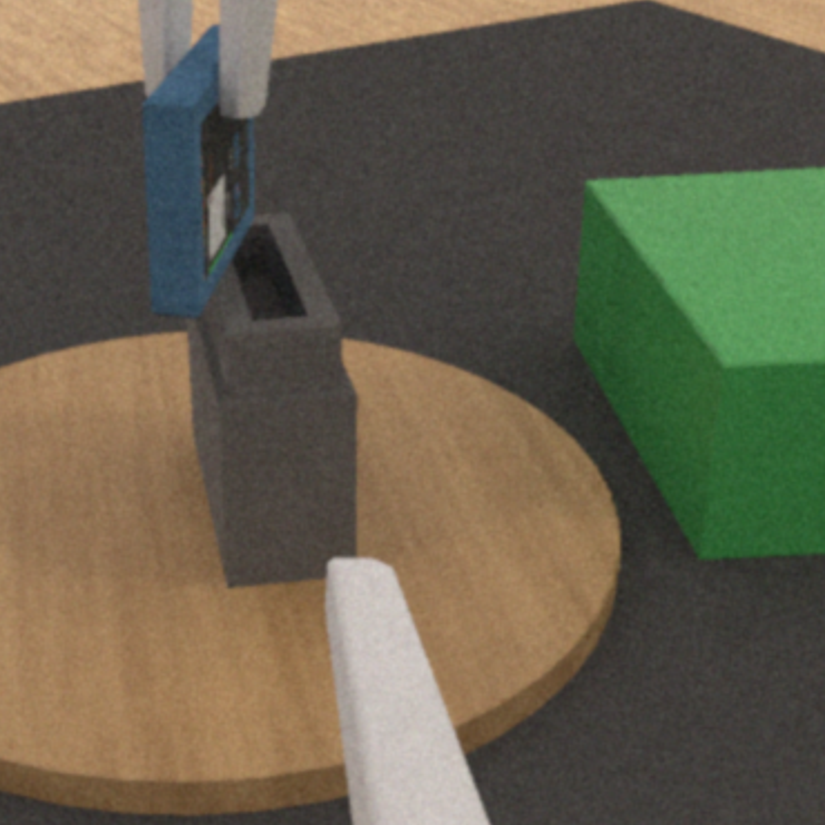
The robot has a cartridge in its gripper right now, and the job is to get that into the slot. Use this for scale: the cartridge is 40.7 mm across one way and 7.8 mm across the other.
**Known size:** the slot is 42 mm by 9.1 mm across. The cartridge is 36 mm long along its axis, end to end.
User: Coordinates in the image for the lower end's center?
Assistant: (206, 267)
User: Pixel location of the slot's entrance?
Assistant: (261, 268)
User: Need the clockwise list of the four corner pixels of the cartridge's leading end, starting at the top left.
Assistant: (216, 222), (247, 224), (194, 318), (159, 315)
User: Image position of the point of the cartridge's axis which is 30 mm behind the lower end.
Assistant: (202, 97)
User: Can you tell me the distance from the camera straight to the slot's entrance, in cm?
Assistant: 25.9 cm
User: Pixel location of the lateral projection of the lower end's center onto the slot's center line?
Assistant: (260, 260)
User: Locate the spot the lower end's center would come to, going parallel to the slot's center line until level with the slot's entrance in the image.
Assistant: (206, 275)
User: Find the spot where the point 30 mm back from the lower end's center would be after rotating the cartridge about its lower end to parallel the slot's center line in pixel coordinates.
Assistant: (198, 95)
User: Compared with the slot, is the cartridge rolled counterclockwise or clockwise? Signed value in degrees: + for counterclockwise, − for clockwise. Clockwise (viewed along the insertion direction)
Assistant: -21
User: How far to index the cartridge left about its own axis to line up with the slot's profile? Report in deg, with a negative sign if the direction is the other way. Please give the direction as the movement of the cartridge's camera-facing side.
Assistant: -21
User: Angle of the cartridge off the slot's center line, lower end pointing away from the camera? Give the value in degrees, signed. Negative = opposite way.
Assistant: +2
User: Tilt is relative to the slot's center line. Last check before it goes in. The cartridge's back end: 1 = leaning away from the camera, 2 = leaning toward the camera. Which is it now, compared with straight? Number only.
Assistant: 2
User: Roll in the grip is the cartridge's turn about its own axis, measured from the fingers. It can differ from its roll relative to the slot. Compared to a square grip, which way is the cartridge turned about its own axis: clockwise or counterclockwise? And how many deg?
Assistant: Counterclockwise, 31°
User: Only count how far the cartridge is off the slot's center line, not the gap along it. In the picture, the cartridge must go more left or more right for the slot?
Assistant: More right
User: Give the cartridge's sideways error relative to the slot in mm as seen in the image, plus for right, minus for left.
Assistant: -9 mm
